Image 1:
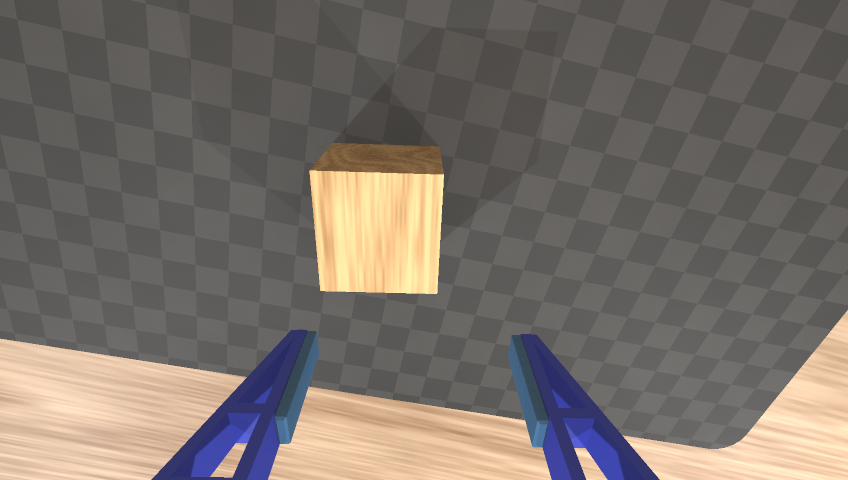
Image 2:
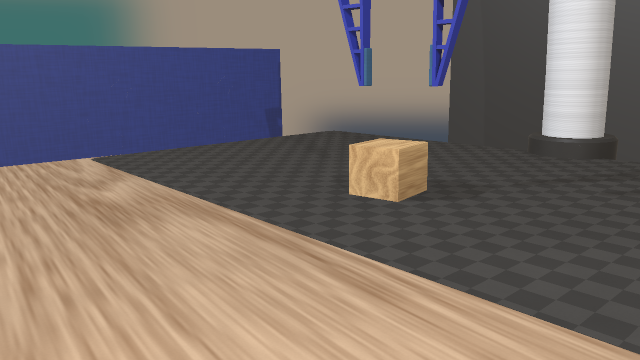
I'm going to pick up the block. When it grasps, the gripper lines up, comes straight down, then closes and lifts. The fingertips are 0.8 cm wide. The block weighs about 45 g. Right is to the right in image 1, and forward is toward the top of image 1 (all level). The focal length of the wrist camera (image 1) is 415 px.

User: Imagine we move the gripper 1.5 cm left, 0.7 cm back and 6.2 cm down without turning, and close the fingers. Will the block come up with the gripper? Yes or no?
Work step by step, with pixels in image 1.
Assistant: Open fingertips: (318, 253) and (442, 256)
Their height above the table: 2.0 cm
Way in: clear.
The fingers overlap it by 1.9 cm from their tips.
Width at the pads: 4.2 cm
Once gripped, the pads press on it head-on.
Weight: about 45 g
Center of mass: (382, 215), 1.7 cm horizontally from the middle of where it's gripped
The pads can hold that.
Answer: Yes
